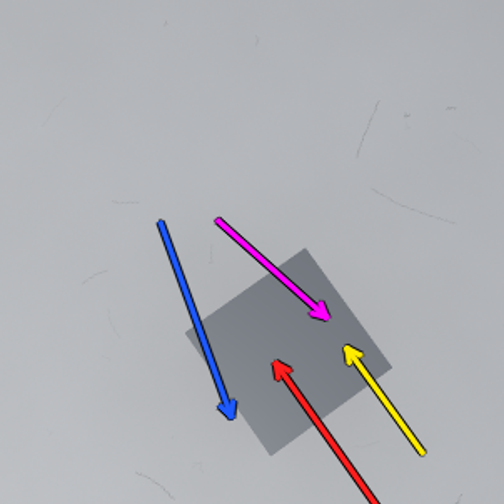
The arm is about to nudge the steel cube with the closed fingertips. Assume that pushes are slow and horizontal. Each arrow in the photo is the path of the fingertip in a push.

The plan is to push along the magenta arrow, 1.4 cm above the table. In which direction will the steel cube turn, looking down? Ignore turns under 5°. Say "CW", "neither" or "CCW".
CW
